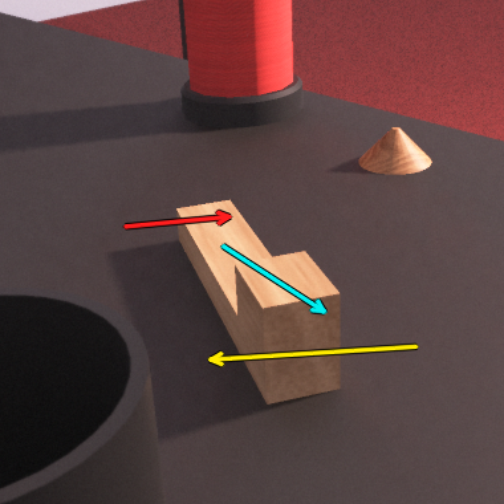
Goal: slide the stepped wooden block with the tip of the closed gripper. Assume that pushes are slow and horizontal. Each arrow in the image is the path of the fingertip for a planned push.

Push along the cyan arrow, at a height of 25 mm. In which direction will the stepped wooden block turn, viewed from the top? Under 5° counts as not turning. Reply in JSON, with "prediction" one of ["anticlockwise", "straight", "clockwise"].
{"prediction": "straight"}
